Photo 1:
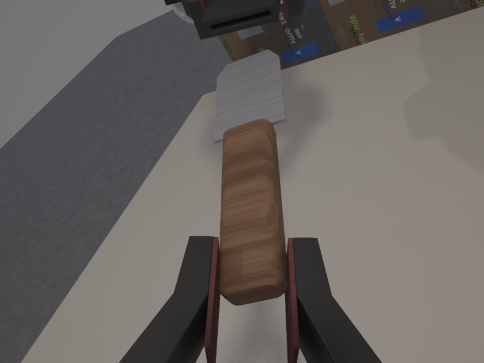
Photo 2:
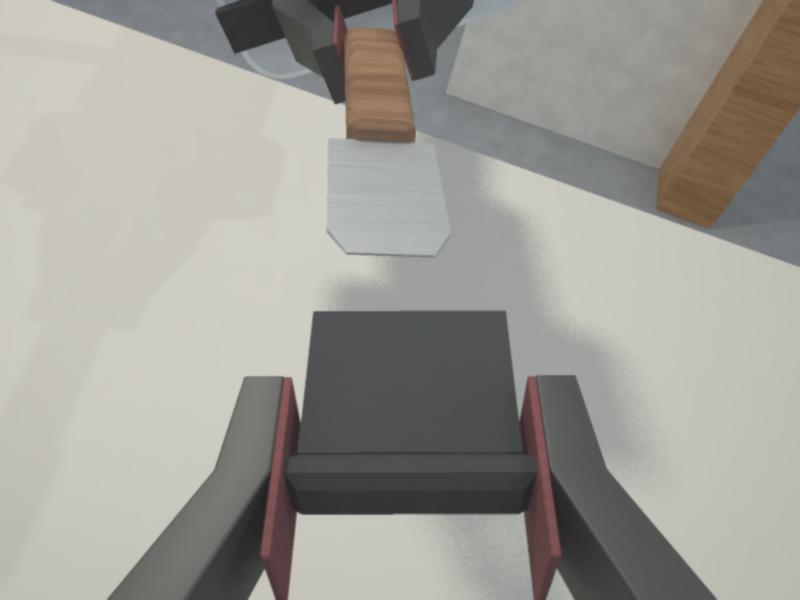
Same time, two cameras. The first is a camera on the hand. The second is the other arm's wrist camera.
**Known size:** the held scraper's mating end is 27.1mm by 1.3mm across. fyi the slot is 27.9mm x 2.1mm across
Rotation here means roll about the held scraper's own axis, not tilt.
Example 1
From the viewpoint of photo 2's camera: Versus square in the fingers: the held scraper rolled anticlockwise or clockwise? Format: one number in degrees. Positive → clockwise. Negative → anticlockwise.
22
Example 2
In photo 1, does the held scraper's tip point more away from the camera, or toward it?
Away
